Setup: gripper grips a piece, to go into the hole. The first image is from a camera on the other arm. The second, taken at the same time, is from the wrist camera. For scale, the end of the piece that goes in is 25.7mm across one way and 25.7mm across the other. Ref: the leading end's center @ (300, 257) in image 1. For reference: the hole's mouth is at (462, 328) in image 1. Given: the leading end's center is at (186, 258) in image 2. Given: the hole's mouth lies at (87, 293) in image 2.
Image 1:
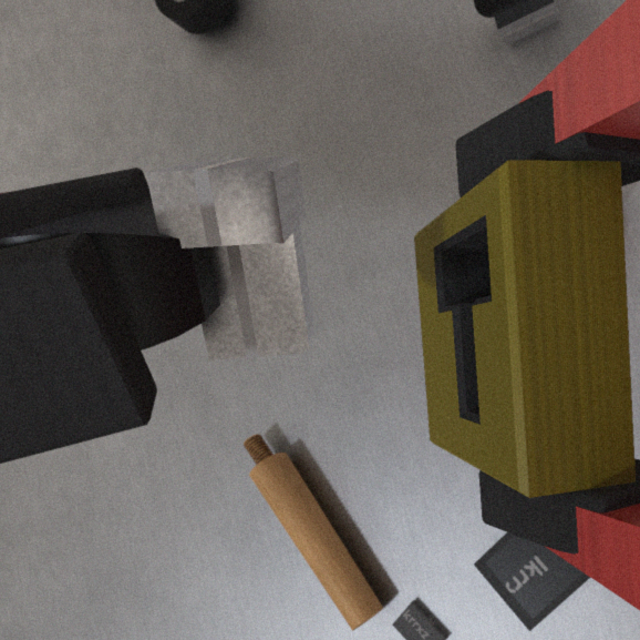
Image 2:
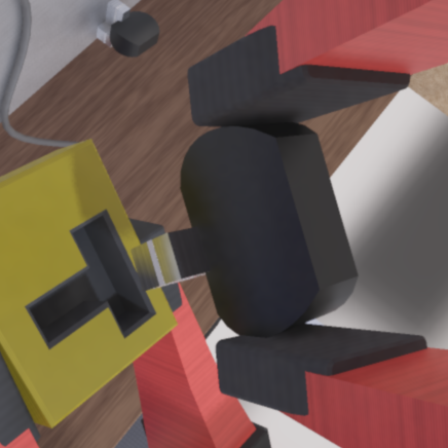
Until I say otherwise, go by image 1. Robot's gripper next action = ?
Tilt the piece's tail end 11° towards the camera, pivoting on its leading end. Roll it 18° counterclockwise, as seen from its tail end. Move the piece 11.4 mm down in the image and 2.4 mm towards the camera. Then guide it straight in.
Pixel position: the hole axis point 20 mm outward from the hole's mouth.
(327, 337)
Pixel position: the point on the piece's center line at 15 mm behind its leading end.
(190, 263)
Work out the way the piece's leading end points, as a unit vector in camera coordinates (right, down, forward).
[0.99, -0.08, 0.09]
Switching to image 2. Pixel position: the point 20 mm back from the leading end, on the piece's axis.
(249, 235)
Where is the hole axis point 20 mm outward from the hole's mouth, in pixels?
(142, 294)
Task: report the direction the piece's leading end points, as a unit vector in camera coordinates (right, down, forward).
[-0.62, 0.16, 0.77]
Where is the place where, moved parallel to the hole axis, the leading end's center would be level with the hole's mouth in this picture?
(121, 262)
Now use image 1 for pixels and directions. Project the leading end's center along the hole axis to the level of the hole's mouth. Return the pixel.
(454, 252)
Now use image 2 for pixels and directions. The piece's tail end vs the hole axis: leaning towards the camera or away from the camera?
Towards
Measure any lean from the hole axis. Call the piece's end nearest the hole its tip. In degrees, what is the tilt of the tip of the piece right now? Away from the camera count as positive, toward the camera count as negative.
+6°
